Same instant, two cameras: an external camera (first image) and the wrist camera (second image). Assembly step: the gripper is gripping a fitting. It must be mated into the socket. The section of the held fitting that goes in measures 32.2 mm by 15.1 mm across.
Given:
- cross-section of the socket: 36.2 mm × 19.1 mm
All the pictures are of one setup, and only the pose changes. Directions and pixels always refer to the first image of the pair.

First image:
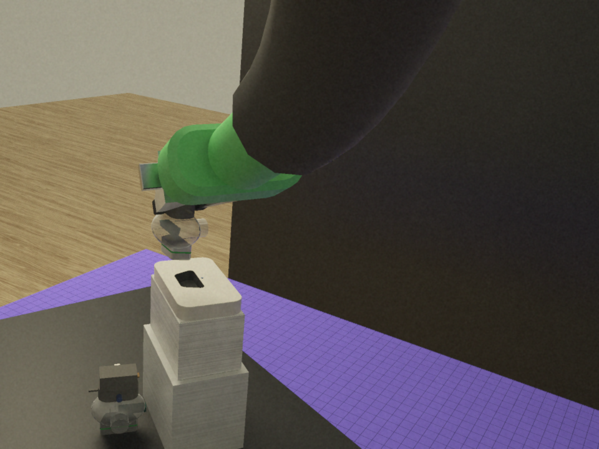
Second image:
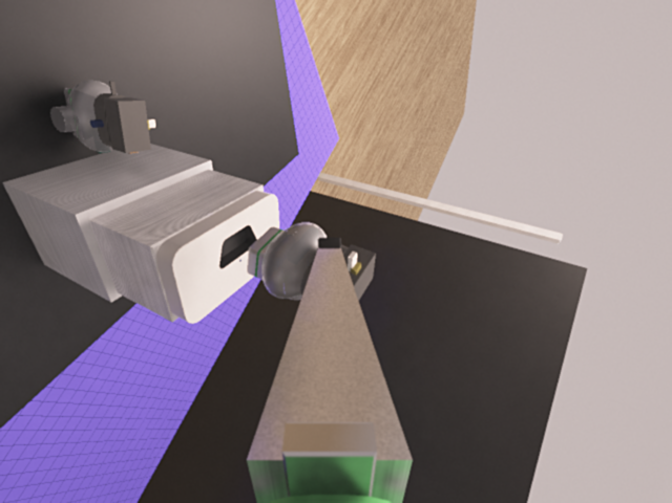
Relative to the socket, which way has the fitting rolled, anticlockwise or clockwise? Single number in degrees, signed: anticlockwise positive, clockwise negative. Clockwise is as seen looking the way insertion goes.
8
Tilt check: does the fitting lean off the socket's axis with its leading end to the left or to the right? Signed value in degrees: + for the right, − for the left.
-2
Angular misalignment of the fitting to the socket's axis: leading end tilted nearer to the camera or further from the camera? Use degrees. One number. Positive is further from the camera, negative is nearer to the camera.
-2
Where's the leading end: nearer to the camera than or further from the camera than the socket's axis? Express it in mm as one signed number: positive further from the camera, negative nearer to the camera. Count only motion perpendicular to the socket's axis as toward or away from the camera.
-16
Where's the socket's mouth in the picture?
(188, 279)
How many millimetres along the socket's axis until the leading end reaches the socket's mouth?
30 mm

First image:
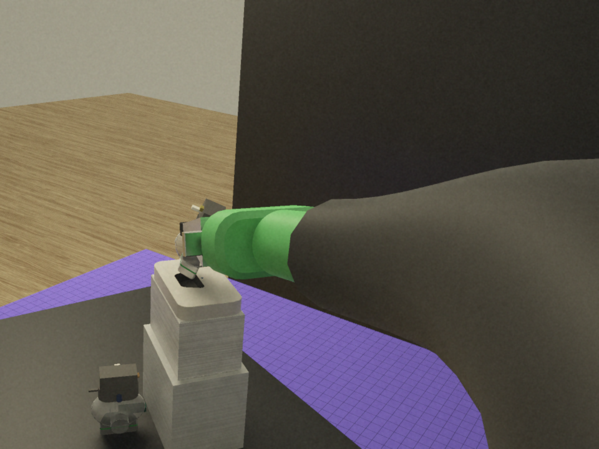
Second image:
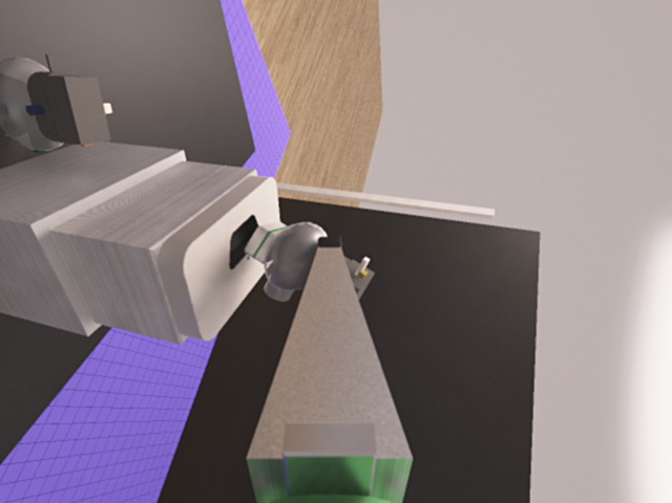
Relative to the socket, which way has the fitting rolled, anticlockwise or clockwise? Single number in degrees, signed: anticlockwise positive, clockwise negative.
-20
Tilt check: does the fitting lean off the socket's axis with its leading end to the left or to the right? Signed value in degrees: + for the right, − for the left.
-21
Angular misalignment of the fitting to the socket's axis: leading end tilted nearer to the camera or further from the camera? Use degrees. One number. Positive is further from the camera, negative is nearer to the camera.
5
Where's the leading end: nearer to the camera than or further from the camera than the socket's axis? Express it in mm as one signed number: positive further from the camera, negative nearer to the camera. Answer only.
6
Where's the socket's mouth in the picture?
(188, 279)
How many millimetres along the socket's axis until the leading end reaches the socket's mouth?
8 mm
